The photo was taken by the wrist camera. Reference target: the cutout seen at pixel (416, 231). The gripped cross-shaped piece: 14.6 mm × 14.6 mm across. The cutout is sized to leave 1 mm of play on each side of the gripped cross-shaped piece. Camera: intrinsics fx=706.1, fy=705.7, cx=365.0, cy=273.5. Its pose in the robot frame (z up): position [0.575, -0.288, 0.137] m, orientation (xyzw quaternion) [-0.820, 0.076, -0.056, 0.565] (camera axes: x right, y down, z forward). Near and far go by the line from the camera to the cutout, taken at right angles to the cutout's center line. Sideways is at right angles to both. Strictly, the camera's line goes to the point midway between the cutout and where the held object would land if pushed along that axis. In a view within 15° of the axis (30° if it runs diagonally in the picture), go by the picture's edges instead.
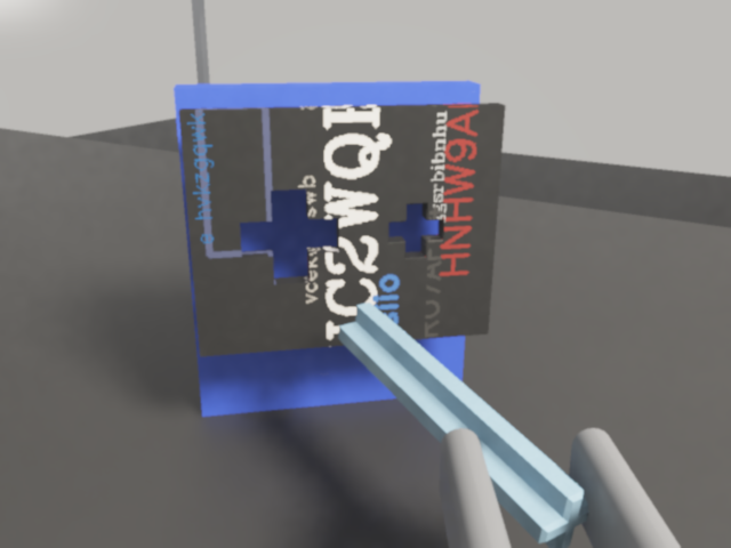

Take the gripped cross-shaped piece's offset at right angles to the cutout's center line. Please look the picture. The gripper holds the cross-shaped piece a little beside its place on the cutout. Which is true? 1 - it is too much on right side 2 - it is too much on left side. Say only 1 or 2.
2
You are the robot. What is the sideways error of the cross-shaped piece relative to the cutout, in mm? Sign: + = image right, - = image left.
-27.8 mm
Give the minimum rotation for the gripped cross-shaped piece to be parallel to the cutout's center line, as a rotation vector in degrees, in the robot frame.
[-7, 0, -20]
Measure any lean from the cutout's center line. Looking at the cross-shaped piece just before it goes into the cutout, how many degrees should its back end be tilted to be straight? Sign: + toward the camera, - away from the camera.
+17°
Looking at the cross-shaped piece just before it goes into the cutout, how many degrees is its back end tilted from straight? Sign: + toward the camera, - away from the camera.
-17°
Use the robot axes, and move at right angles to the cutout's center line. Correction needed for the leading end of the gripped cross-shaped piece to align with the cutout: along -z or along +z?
+z
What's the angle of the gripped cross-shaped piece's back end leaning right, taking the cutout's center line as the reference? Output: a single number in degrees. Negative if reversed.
13
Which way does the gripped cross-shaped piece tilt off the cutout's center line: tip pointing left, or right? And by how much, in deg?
13° left
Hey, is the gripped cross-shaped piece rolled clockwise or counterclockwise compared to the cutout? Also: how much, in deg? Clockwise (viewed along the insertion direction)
0°
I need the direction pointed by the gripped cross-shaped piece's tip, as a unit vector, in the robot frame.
[-0.34, 0.93, 0.12]
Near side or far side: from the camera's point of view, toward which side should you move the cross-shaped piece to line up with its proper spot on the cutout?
Near side
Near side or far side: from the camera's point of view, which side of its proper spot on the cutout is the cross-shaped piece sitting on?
Far side
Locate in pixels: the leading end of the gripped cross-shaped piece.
(360, 324)
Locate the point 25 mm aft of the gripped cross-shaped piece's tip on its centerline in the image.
(410, 372)
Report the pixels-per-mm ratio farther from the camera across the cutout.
3.1
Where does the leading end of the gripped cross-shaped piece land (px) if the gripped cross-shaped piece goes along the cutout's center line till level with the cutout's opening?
(349, 300)
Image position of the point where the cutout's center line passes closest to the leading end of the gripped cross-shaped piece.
(432, 250)
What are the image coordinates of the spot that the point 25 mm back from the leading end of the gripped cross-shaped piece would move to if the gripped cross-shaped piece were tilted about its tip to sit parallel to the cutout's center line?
(378, 367)
